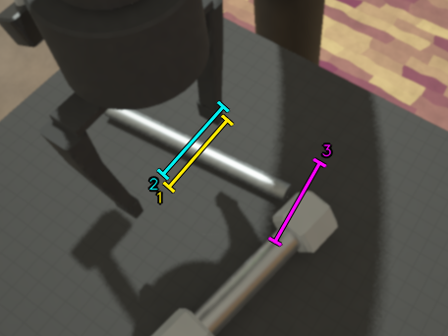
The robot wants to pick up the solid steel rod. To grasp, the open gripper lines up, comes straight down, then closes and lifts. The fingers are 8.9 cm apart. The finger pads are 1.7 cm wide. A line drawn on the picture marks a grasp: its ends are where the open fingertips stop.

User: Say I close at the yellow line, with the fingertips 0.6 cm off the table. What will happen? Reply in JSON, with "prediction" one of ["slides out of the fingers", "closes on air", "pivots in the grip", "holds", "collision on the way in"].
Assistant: {"prediction": "holds"}
